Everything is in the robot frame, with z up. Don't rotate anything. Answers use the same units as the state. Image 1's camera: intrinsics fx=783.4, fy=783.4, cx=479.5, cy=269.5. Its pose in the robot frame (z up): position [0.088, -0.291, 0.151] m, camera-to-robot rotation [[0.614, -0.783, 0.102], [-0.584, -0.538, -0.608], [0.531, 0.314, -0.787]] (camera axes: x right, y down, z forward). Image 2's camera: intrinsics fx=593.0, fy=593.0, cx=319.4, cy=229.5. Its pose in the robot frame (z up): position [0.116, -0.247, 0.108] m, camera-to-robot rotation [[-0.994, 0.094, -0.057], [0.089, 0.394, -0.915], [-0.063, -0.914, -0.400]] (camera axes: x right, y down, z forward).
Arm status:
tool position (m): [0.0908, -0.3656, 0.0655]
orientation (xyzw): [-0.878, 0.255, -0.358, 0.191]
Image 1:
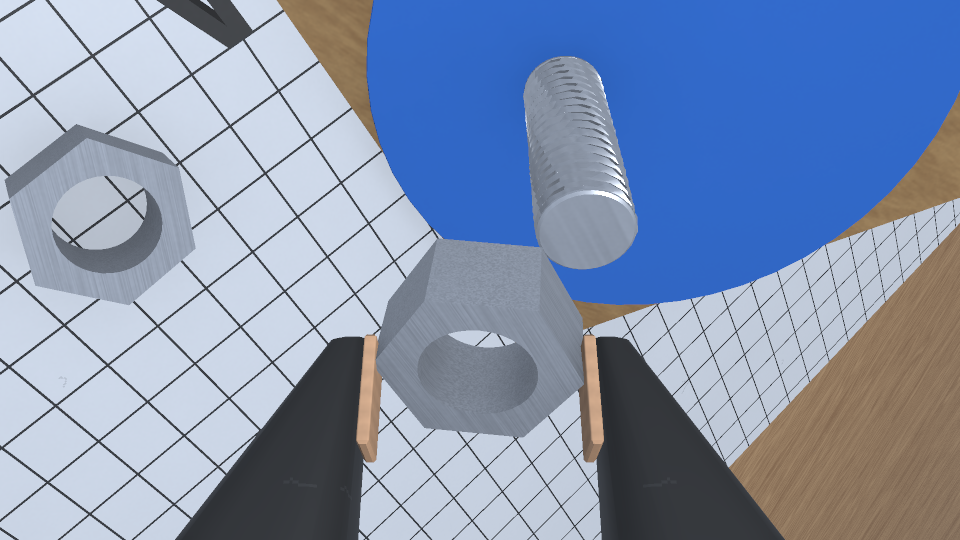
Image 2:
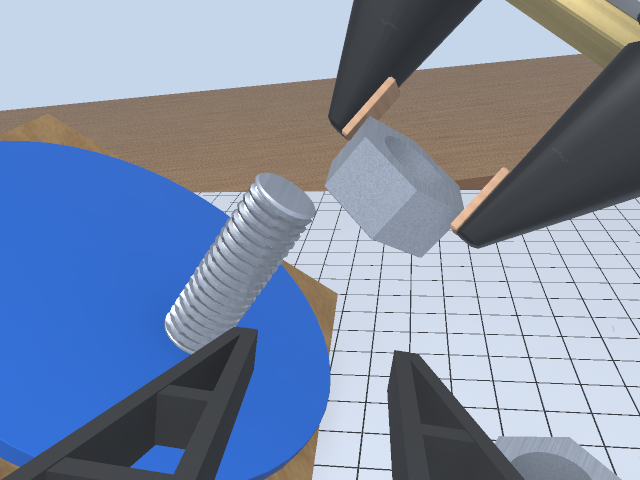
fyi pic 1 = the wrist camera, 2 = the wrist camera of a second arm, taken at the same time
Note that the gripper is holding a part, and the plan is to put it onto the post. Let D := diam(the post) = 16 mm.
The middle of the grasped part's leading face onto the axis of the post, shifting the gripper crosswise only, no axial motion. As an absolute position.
[0.1047, -0.3681, 0.0760]

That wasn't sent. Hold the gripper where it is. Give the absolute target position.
[0.0908, -0.3656, 0.0655]
